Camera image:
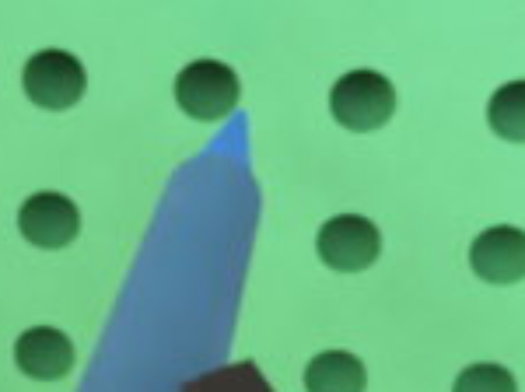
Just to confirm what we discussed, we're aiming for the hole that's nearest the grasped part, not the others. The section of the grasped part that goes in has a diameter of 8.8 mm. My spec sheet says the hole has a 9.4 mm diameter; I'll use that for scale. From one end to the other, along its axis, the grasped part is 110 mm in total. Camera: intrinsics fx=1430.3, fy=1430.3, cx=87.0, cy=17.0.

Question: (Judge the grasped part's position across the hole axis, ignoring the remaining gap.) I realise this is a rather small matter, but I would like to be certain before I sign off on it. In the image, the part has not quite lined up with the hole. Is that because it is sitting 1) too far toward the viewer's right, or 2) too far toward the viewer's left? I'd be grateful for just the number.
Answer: 1
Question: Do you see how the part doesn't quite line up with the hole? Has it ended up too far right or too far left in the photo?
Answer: It's ended up too far right.
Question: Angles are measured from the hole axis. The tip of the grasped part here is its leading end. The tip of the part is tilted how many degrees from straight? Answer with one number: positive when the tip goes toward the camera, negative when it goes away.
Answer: -3.6°
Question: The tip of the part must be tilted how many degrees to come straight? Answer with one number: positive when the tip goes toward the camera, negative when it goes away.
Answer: +3.6°
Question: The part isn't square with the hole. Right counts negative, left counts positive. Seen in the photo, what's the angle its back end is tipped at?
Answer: 5.6°
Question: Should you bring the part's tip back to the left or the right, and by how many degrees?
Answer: The left, 5.6°
